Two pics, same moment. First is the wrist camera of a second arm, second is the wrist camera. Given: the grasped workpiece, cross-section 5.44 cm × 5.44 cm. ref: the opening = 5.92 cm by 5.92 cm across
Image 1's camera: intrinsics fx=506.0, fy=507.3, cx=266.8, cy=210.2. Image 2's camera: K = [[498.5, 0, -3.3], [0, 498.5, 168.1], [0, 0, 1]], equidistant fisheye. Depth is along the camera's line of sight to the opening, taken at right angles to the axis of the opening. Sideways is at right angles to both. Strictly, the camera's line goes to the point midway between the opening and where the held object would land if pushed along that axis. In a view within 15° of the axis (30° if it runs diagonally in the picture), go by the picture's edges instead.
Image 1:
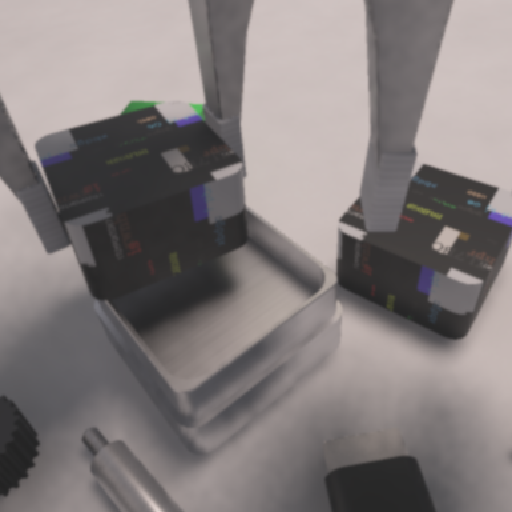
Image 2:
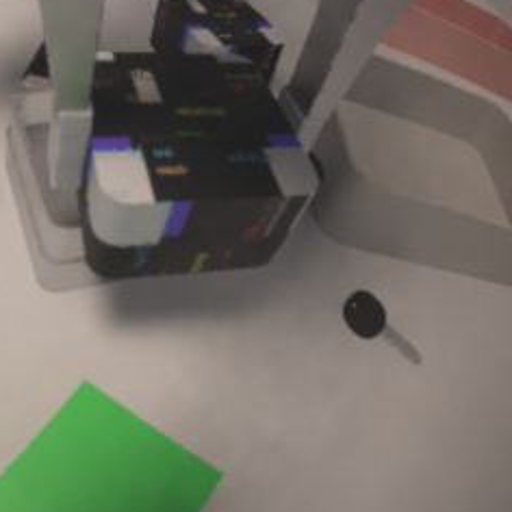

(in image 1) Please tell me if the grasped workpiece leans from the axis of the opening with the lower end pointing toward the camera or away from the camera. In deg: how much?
toward, 1°
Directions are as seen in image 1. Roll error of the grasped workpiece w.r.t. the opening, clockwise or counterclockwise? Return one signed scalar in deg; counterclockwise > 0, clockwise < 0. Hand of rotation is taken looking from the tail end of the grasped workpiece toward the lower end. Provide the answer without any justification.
-10
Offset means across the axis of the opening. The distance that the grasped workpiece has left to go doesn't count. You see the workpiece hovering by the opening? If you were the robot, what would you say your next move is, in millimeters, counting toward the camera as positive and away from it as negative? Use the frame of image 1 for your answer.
+25.3 mm
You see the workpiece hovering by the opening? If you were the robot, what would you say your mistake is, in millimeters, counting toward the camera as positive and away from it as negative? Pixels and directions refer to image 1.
-25.3 mm
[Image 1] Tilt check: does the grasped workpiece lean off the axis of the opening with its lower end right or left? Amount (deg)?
left, 2°
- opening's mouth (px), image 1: (209, 274)
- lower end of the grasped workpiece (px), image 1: (151, 224)
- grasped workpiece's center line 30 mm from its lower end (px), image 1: (134, 153)
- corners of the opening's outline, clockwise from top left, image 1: (89, 271), (228, 194), (336, 278), (182, 391)
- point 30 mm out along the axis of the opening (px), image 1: (195, 206)
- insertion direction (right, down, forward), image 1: [0.06, 0.75, 0.65]
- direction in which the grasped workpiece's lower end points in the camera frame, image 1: [0.03, 0.77, 0.64]
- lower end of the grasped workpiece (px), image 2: (168, 193)
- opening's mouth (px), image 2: (119, 140)
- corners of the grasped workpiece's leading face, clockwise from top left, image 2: (67, 130), (224, 128), (279, 265), (87, 280)
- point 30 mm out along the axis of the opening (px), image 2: (134, 66)
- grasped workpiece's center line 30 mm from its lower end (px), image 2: (192, 115)
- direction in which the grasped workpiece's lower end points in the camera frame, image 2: [0.04, 0.68, 0.73]
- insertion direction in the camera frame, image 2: [0.01, 0.68, 0.73]
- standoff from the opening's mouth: 5.7 mm
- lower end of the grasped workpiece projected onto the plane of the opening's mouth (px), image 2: (164, 205)
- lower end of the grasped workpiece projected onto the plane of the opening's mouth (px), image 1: (154, 236)
